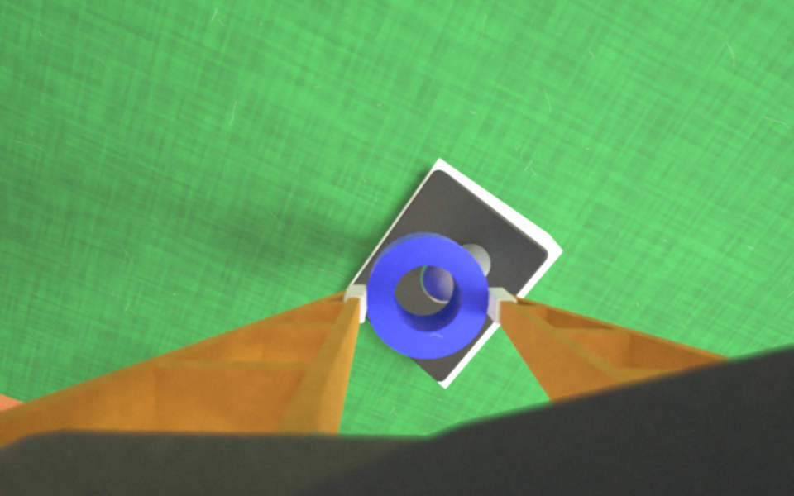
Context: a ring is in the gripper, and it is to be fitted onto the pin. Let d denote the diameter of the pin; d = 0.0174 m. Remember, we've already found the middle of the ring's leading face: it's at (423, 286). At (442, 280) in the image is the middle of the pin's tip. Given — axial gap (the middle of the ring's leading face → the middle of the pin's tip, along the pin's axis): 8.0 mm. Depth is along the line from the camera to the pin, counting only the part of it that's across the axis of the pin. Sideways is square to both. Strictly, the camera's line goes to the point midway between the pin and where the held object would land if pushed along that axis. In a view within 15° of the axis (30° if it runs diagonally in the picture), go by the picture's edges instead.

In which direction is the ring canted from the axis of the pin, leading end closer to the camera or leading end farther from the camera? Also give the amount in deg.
18 deg farther
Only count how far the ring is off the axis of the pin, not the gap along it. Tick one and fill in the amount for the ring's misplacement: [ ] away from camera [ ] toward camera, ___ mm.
Away from camera, 5 mm
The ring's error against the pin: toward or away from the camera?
Away
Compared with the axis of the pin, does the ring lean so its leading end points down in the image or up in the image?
Up
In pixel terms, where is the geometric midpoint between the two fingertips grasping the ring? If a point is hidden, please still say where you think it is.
(426, 298)
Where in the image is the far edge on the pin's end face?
(425, 290)
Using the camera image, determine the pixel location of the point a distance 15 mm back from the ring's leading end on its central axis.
(426, 295)
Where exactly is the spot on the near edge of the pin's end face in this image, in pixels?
(460, 269)
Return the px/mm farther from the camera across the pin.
2.7
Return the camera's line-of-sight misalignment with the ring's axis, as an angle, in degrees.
11
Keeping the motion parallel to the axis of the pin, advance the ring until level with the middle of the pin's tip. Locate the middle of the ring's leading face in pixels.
(429, 282)
